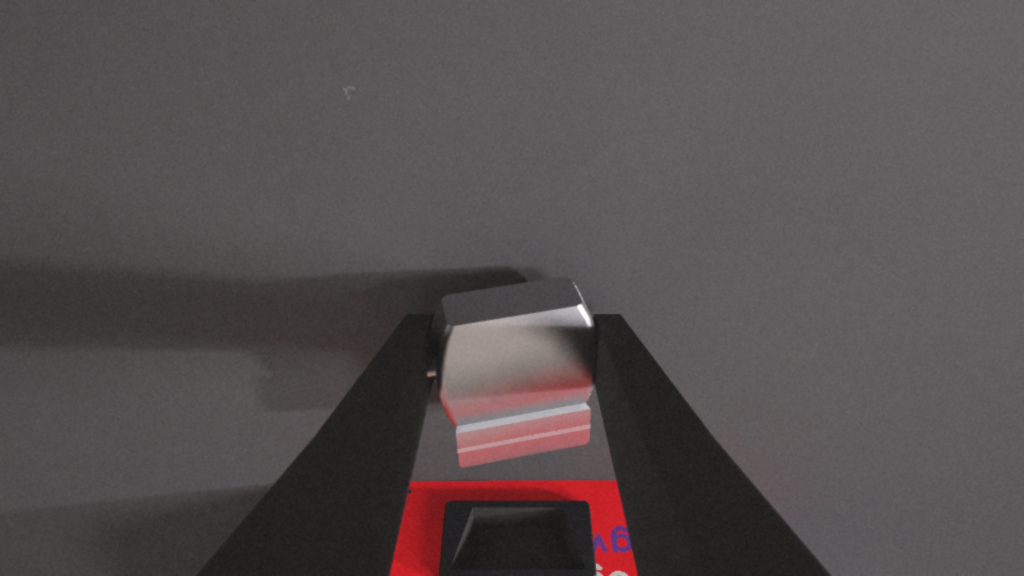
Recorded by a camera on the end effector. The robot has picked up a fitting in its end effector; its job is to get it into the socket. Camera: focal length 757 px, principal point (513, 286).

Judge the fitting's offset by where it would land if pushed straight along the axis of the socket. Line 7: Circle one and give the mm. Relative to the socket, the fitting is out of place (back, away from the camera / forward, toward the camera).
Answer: Back, away from the camera, 6 mm
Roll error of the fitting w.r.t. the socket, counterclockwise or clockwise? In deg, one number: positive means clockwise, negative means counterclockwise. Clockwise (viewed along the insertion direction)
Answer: -12
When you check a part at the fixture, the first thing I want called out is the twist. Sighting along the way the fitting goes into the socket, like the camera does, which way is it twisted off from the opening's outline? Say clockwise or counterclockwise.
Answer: counterclockwise
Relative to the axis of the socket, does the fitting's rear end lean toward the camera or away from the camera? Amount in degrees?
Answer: 0°
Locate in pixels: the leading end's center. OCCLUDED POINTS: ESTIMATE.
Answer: (517, 431)
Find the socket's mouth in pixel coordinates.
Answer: (517, 537)
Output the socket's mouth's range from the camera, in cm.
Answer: 19.1 cm
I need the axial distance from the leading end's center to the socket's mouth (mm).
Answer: 30 mm
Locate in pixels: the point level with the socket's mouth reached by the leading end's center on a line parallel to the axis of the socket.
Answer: (517, 517)
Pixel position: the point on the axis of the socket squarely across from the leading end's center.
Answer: (517, 451)
